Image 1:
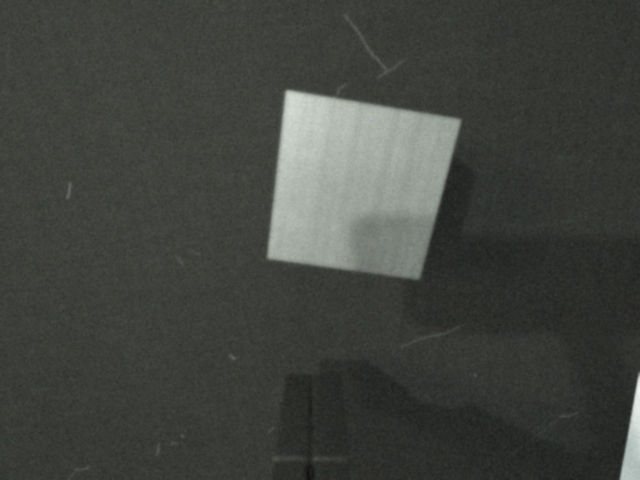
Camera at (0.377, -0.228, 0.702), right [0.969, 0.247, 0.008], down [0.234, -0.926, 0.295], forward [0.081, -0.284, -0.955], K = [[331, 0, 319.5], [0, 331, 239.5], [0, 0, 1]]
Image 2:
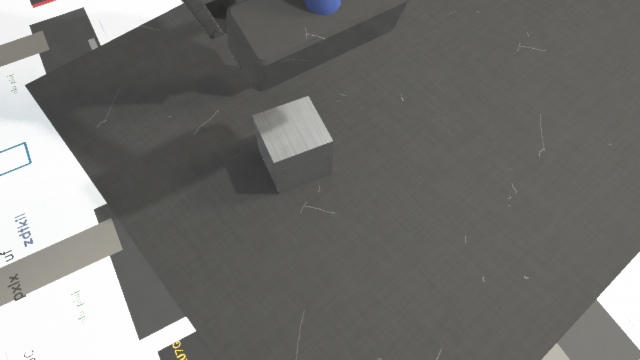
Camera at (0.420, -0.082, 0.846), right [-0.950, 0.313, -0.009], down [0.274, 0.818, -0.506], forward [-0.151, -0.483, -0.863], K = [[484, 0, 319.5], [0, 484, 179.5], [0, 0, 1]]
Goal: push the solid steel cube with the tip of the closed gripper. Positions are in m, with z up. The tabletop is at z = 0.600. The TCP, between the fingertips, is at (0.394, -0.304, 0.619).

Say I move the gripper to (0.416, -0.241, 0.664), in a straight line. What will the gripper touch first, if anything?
Nothing

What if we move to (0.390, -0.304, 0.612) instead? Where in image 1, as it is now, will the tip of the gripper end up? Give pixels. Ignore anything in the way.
(299, 384)

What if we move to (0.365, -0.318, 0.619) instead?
(210, 419)
